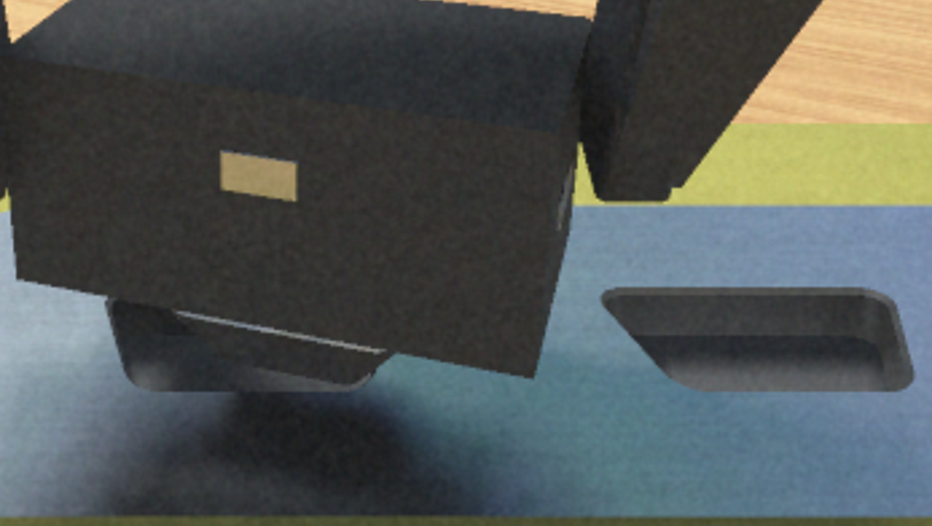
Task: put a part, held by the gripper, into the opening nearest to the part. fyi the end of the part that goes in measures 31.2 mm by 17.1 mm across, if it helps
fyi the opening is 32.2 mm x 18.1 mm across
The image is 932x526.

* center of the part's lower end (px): [301, 343]
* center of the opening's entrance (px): [251, 336]
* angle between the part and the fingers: 16°
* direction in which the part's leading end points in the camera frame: [0.00, 0.91, 0.41]
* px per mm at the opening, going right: 9.1
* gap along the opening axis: 4 mm
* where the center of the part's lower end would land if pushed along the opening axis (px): [301, 374]
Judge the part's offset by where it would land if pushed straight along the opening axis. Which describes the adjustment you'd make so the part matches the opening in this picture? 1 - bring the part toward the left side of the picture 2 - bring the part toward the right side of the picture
1
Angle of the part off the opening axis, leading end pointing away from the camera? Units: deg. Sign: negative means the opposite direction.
0
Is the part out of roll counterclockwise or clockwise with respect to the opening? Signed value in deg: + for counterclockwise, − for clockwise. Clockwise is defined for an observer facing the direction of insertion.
-18
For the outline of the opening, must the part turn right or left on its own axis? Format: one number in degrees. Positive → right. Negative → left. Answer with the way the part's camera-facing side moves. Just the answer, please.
18
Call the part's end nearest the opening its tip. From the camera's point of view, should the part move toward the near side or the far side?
Toward the far side.
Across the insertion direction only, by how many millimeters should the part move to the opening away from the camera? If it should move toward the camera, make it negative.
+7 mm
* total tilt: 0°
